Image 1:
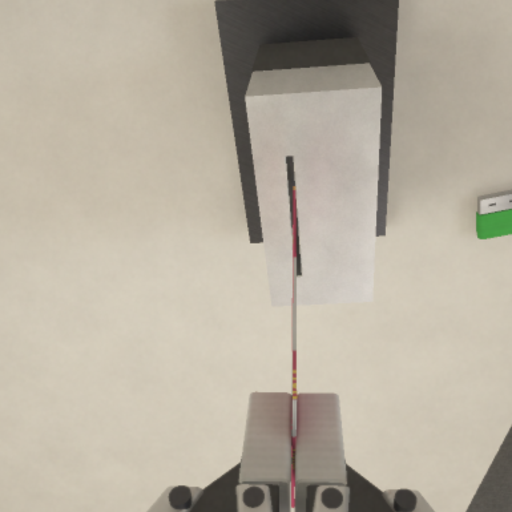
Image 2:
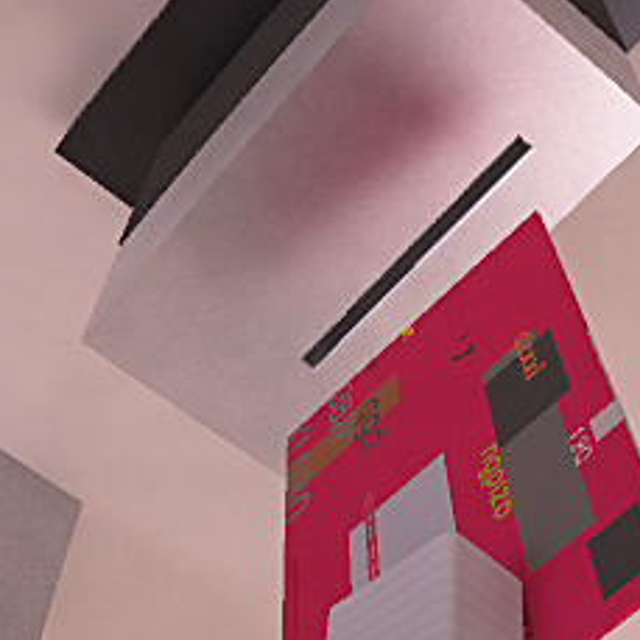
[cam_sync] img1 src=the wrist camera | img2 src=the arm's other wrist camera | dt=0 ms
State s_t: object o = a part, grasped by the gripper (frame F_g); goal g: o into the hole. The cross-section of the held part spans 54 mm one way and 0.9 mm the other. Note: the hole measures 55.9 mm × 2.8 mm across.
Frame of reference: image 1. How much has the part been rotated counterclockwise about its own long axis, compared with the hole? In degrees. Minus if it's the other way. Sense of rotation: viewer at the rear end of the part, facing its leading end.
-5

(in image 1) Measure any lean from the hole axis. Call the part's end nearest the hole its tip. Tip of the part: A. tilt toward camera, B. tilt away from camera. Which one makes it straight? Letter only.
B

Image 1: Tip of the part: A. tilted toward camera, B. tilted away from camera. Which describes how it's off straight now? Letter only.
A
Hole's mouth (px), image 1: (294,221)
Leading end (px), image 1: (293,248)
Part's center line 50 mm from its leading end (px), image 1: (293,350)
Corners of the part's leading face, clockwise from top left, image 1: (293,189), (295,189), (294,297), (292,297)
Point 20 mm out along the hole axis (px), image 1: (294,247)
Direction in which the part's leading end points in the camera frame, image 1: [0.00, -0.69, 0.73]
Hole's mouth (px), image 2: (411,259)
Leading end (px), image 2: (408,329)
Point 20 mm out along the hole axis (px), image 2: (411,320)
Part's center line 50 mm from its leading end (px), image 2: (436,519)
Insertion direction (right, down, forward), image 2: [-0.04, -0.51, 0.86]
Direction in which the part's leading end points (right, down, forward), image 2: [-0.11, -0.44, 0.89]
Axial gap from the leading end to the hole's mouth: 21.8 mm
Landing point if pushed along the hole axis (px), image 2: (408,262)
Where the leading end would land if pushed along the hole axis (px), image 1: (294,220)
